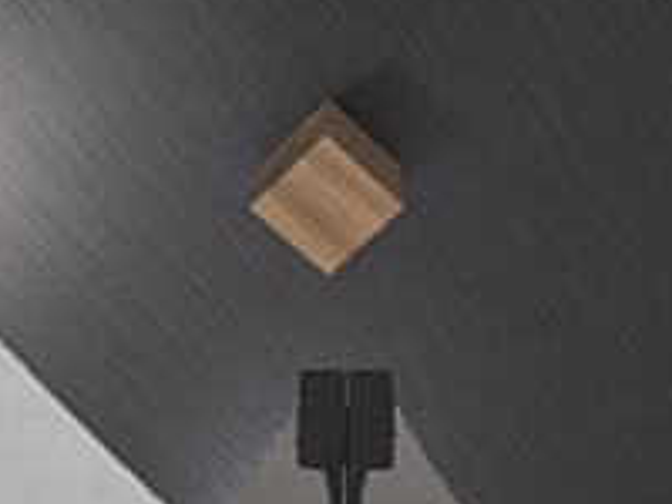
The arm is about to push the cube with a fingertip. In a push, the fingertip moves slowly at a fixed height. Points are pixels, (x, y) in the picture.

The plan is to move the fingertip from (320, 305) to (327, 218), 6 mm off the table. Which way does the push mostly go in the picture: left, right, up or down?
up

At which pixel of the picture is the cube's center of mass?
(328, 185)

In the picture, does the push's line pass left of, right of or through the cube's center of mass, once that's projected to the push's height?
Through it

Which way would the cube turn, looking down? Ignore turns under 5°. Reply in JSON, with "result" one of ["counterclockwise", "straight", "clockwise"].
{"result": "straight"}
